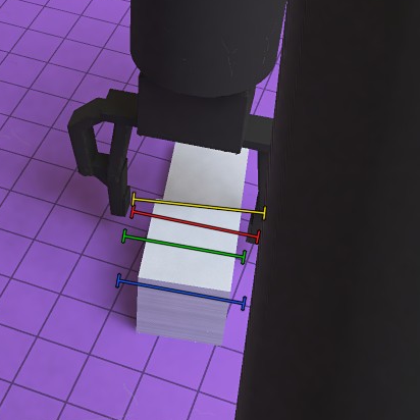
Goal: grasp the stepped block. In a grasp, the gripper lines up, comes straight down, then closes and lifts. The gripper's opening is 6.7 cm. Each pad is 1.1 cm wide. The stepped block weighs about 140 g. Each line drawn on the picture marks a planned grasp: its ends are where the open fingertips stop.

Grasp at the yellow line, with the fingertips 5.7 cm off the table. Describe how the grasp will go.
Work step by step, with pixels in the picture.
Open fingertips: (133, 198) and (264, 213)
Way in: clear.
Between the pads: nothing. They close 0.9 cm short of it.
Answer: The fingers miss it, and close on air.
